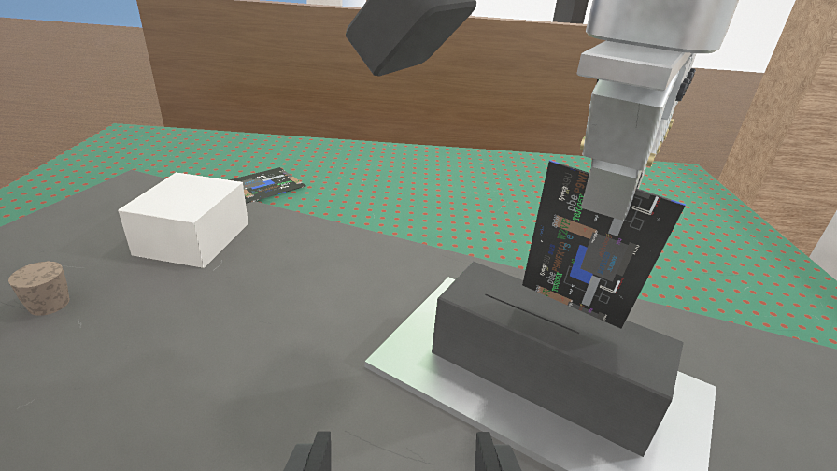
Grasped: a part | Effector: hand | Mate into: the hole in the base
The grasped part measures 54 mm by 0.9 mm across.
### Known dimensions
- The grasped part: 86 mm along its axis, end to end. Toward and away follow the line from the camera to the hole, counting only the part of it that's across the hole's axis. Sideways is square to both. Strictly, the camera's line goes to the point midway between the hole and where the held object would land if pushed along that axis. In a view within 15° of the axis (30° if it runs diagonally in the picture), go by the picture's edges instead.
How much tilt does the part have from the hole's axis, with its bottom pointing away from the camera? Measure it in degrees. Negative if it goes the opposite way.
16

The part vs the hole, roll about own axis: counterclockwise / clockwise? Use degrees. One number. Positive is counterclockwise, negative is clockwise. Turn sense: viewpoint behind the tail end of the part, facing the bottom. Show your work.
Across its bottom, its midline runs from (524, 286) to (618, 327)
Matched to the hole, that would run from (524, 285) to (618, 327)
So it's rolled about 0°
=> 0
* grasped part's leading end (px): (569, 305)
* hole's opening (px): (530, 312)
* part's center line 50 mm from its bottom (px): (592, 242)
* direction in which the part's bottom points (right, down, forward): [0.03, 0.68, 0.73]

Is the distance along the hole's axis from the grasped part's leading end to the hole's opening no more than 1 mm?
no
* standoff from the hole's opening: 10.4 mm
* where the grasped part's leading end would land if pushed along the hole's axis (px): (565, 320)
